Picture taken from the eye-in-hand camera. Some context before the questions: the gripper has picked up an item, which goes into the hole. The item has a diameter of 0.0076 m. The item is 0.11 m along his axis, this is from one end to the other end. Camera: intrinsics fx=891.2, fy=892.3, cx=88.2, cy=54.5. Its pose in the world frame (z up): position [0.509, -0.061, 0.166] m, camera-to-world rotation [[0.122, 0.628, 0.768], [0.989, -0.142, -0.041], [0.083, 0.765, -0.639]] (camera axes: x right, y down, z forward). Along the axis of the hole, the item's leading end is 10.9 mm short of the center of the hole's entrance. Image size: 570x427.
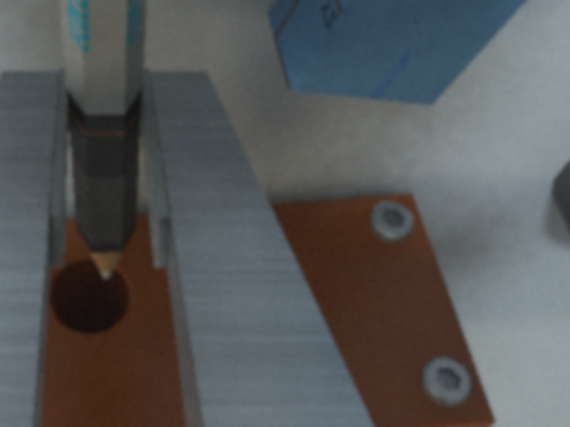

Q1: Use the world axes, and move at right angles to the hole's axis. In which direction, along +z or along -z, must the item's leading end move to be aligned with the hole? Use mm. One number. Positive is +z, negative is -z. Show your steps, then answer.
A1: Move right ≈ -2.4 mm, along [0.11, 0.99, 0.09]
Move farther from the camera ≈ 2.2 mm, along [0.01, 0.09, -1.00]
z: -2.4 × 0.09 + 2.2 × -1.0 = -2.4 mm
Final answer: -2.4

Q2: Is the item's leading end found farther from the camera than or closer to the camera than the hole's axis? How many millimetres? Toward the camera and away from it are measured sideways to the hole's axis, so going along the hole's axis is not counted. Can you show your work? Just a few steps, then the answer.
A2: Leading end at (106, 275), hole at (89, 294)
Gap along the axis ≈ 10.9 mm
Pushed straight in, it lands at (106, 308)
Its miss has a component of 13.7 px closer to the camera
Scale that way ≈ 6.34 px/mm
Offset = 13.7 / 6.34 = 2.2 mm
Final answer: Closer, 2.2 mm

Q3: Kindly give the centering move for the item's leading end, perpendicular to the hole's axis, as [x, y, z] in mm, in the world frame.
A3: [-0.3, -2.2, -2.4]

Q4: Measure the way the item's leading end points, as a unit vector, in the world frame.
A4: [0.99, -0.10, -0.04]

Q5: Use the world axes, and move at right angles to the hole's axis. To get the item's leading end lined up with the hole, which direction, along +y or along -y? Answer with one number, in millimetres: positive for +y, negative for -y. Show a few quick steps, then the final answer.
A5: Move right ≈ -2.4 mm, along [0.11, 0.99, 0.09]
Move farther from the camera ≈ 2.2 mm, along [0.01, 0.09, -1.00]
y: -2.4 × 0.99 + 2.2 × 0.09 = -2.2 mm
Final answer: -2.2

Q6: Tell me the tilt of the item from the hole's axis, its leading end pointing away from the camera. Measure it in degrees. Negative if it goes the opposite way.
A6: 2

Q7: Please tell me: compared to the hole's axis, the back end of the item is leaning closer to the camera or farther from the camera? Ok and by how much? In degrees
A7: Closer, 2°

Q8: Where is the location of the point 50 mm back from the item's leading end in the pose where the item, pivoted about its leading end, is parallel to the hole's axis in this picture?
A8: (109, 40)
